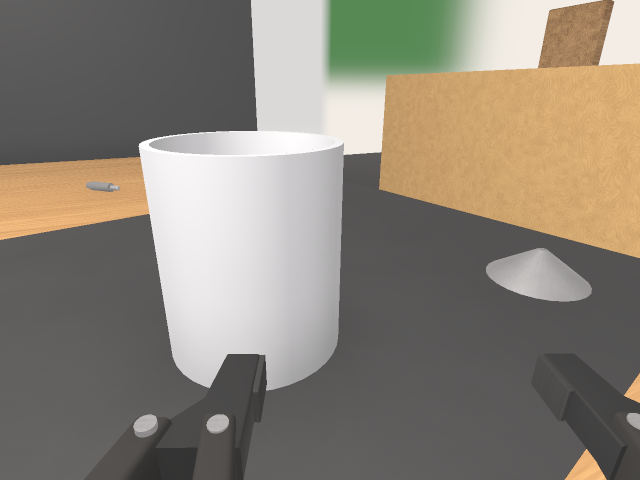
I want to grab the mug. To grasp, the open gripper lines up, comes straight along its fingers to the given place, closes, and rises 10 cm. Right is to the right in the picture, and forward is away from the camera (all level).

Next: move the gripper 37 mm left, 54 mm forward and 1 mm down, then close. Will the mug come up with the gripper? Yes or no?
No

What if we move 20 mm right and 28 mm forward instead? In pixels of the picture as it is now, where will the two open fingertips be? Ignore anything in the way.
[333, 315] and [549, 315]

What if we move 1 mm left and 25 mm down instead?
[266, 436] and [512, 435]
